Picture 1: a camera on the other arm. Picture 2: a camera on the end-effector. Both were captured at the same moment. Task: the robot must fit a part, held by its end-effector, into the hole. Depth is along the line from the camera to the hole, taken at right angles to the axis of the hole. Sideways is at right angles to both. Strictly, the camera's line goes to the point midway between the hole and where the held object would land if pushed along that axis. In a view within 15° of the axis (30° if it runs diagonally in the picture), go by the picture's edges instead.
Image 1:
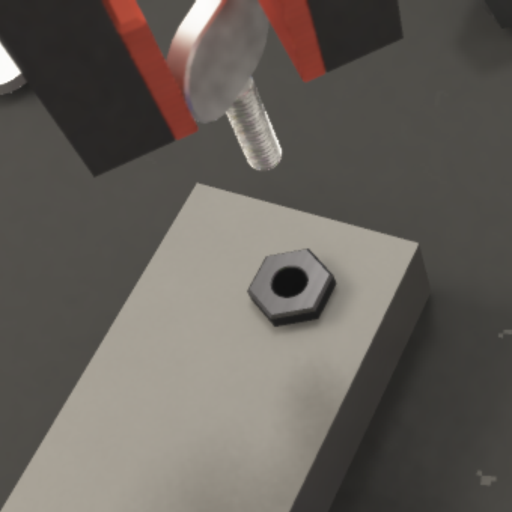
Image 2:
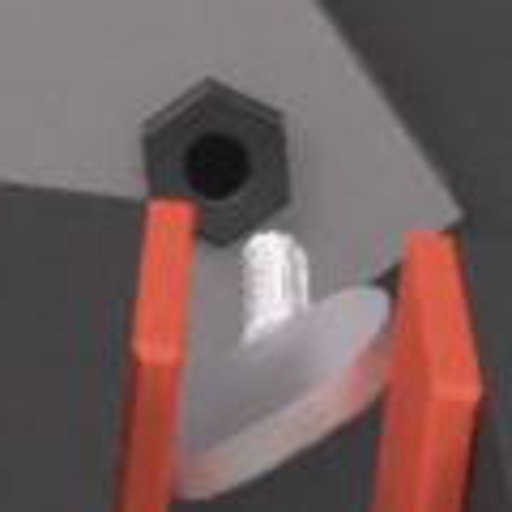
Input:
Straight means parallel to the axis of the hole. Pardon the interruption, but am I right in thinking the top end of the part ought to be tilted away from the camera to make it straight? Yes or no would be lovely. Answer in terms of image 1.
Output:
Yes

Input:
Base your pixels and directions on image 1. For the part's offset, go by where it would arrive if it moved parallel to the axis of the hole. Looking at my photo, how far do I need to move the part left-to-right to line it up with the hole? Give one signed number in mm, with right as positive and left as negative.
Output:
-3.4 mm
